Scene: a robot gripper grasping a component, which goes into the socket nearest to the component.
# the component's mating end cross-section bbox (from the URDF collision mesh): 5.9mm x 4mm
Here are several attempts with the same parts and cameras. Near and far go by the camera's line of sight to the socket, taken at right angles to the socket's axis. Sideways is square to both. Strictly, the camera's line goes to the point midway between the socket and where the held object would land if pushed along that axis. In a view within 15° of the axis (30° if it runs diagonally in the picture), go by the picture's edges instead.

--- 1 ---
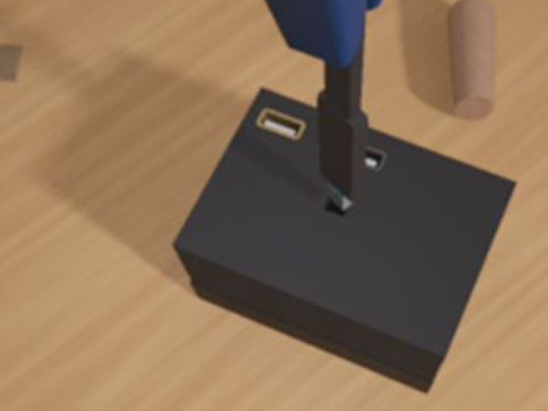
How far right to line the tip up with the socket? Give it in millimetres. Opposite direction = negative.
-1.5

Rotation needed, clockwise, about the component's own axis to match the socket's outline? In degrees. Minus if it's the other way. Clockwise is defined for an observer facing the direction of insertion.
-24

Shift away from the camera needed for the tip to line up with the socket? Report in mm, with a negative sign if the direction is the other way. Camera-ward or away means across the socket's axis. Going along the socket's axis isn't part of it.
+1.0

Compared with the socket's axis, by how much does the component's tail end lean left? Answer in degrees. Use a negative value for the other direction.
0

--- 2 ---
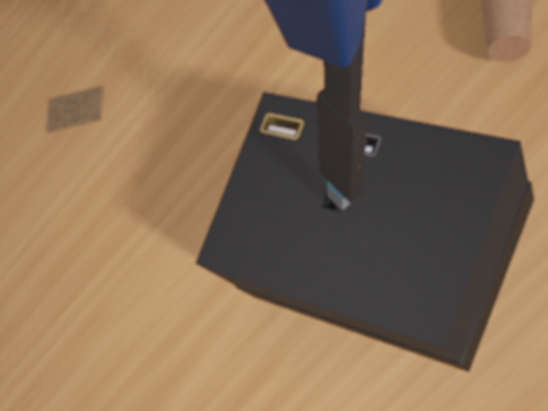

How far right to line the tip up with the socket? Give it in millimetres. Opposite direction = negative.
-1.9

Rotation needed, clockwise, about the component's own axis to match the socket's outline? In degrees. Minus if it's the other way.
-24

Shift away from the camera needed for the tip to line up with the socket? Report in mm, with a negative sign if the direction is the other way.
+3.9

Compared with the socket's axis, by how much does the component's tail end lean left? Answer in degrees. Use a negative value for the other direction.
-20

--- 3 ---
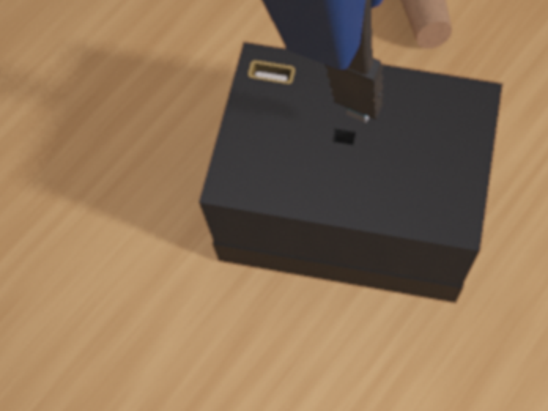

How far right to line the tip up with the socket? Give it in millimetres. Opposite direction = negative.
-4.1

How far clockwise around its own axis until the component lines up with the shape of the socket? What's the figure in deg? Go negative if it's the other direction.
-13

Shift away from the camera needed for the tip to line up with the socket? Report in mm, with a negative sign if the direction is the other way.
+0.5

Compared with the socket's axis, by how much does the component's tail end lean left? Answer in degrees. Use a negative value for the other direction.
+4

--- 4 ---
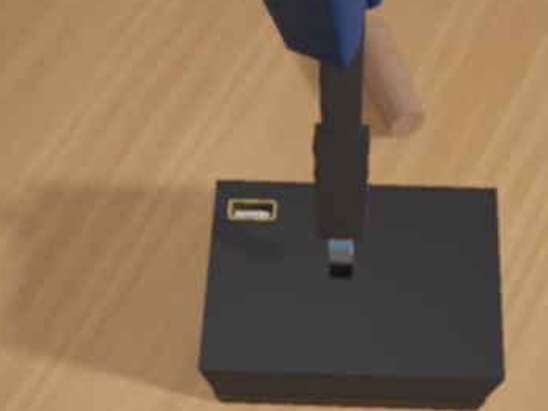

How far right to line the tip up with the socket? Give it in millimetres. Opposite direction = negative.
0.0

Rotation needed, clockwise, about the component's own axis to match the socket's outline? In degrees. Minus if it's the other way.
-2

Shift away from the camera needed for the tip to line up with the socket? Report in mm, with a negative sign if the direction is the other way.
0.0

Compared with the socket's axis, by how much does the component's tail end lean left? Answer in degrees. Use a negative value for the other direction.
+1

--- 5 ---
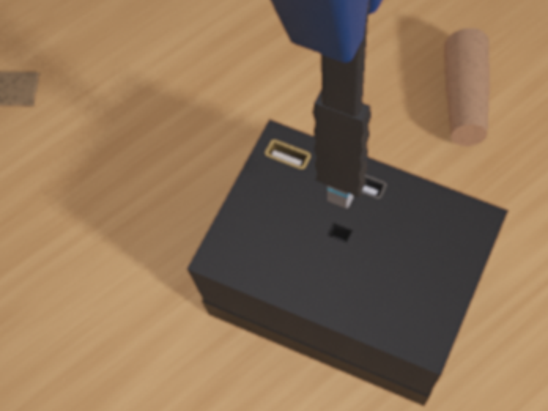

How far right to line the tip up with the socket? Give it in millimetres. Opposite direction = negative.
0.0

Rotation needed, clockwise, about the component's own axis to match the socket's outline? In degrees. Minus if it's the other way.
0

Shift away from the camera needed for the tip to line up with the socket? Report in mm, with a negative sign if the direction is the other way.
0.0

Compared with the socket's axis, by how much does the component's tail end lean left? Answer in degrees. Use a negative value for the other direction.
0

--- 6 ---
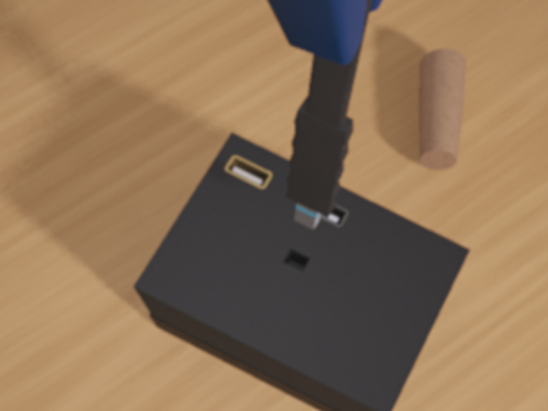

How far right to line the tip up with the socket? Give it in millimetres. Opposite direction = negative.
-2.3

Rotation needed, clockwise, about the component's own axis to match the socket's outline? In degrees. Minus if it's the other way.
0

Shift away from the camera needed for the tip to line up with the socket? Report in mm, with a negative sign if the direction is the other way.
-4.7

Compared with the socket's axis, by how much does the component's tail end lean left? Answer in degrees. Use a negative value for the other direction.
-3

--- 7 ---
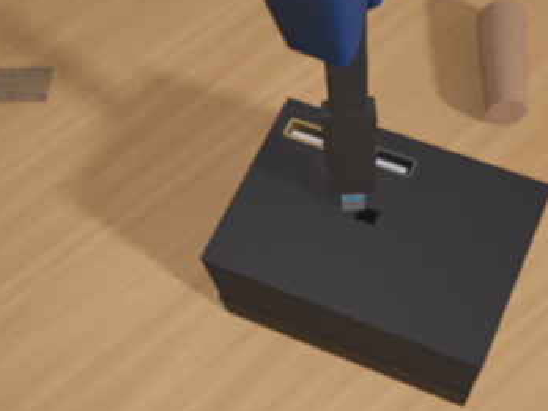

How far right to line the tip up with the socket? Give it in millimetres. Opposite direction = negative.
+3.3

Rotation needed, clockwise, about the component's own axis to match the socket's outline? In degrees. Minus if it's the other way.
+27

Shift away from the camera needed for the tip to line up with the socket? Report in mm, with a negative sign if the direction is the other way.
-2.2

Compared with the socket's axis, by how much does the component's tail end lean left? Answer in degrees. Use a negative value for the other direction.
0
